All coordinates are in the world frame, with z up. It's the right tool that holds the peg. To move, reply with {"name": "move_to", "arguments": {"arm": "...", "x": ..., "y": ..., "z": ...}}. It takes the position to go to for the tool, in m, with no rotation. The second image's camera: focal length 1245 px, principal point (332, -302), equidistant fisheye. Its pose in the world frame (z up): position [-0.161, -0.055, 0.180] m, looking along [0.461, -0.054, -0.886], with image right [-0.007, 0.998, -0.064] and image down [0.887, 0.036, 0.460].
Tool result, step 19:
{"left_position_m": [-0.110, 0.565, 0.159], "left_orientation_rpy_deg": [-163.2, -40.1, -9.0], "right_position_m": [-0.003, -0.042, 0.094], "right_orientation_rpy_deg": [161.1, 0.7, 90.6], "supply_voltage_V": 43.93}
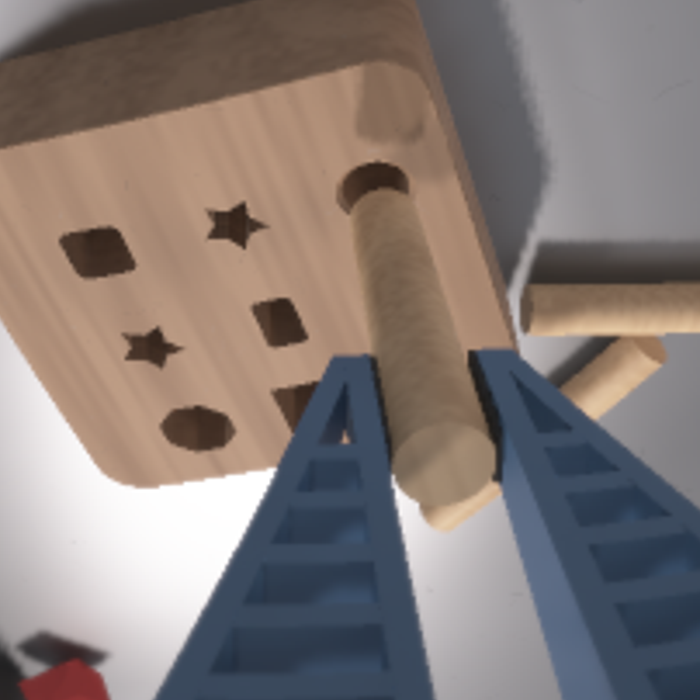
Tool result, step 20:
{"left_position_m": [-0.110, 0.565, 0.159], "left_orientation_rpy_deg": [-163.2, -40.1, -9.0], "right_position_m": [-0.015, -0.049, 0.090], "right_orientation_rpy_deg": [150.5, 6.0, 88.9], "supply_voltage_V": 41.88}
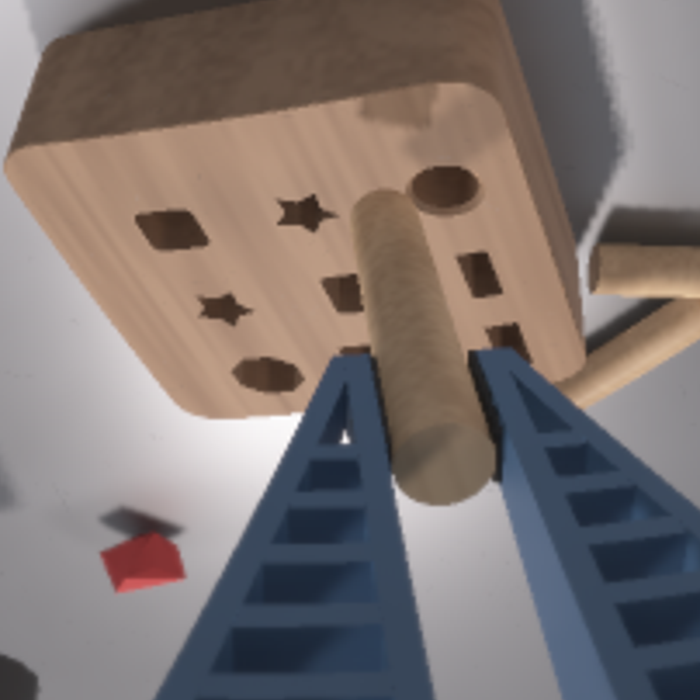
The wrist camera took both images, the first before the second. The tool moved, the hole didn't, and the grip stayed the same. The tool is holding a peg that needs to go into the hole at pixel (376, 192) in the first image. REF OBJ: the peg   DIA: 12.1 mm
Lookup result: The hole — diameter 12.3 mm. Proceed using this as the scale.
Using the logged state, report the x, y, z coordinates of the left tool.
[-0.110, 0.565, 0.159]
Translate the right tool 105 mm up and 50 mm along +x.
{"name": "move_to", "arguments": {"arm": "right", "x": 0.035, "y": -0.049, "z": 0.195}}
